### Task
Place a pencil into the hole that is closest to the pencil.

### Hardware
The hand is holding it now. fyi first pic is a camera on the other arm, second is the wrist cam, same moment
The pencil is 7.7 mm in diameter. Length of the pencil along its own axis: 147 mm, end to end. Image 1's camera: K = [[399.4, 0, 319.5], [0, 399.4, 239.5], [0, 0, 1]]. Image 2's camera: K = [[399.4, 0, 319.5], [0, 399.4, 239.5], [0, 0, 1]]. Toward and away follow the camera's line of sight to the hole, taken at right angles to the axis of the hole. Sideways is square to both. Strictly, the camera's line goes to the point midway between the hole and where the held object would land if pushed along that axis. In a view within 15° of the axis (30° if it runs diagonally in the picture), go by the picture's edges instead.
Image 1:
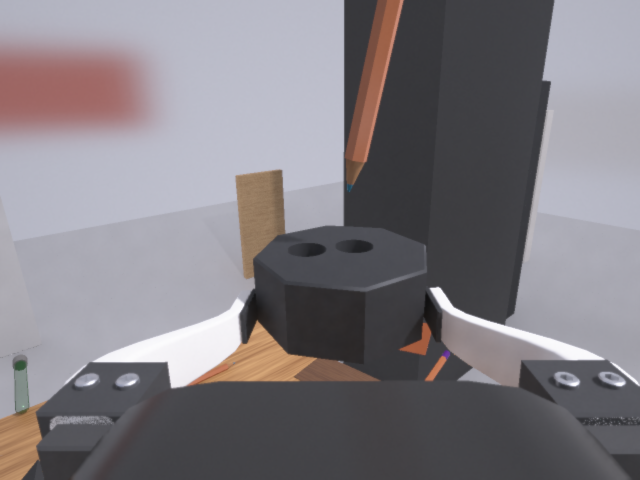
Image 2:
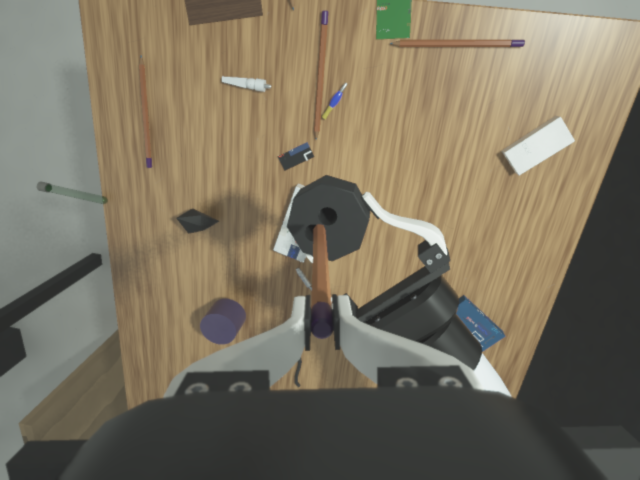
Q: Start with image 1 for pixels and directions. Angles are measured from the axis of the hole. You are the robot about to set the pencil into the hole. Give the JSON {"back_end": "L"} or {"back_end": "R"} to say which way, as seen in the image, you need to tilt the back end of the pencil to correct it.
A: {"back_end": "L"}

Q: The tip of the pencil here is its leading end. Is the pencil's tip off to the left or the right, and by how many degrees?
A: The left, 12°

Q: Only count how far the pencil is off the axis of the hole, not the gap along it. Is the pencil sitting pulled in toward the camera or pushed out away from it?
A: Pushed out away from the camera, 2.0 mm.

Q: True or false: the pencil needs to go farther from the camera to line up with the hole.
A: False

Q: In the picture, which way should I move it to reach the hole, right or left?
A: right
